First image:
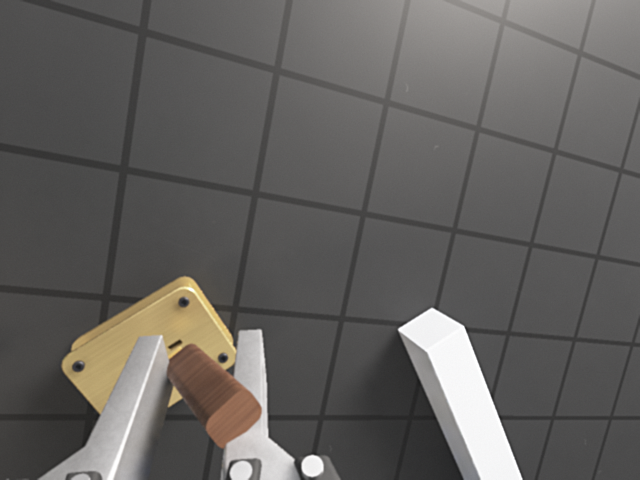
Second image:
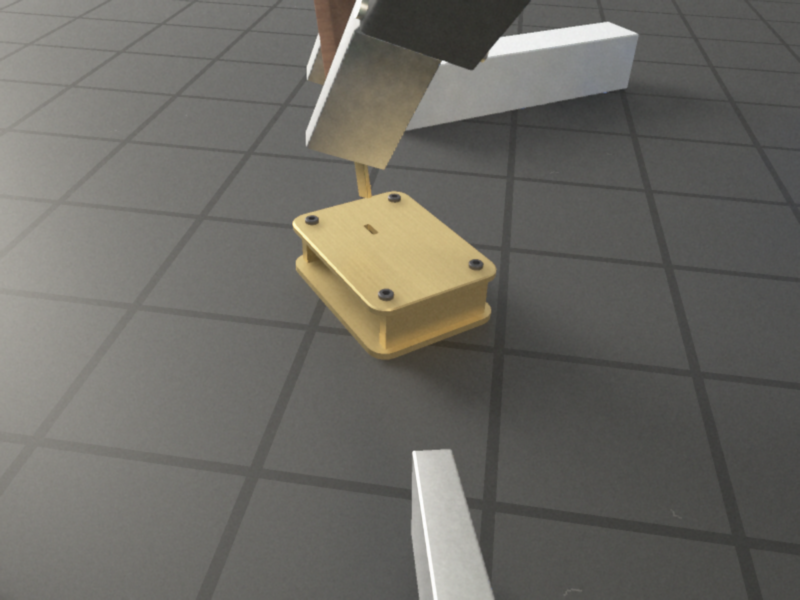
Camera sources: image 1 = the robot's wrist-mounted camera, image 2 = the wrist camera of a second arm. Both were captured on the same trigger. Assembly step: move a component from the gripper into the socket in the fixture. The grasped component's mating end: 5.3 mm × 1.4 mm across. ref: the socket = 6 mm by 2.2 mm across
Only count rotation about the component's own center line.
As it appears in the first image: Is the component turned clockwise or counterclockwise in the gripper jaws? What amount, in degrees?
counterclockwise, 31°
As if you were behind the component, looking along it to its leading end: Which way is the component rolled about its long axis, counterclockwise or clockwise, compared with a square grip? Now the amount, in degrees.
counterclockwise, 31°
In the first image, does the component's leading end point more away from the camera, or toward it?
away
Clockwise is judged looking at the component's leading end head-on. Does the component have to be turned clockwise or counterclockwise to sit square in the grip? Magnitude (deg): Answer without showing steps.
counterclockwise, 31°
